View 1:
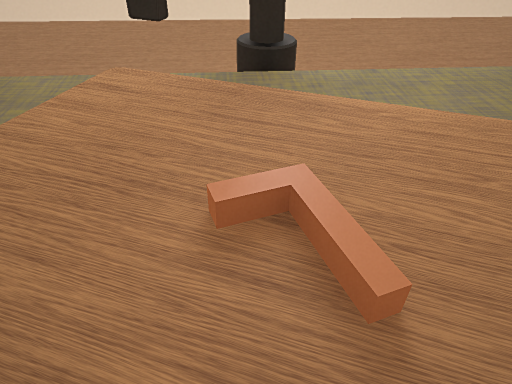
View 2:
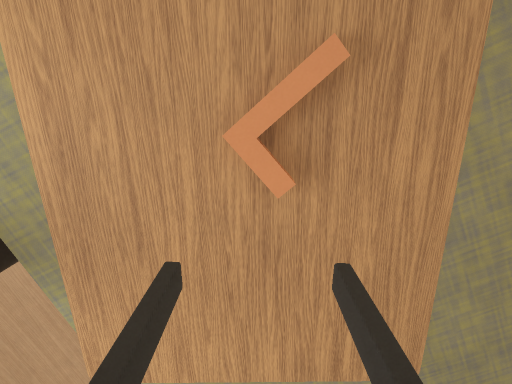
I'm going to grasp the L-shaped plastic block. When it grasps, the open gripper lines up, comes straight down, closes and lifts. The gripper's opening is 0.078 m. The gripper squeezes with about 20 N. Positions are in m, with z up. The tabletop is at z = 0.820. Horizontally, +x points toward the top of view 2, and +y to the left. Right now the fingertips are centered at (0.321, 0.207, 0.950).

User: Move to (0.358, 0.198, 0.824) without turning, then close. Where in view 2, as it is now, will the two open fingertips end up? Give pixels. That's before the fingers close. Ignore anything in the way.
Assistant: (225, 161) and (309, 162)

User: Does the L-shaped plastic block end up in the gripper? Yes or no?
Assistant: Yes
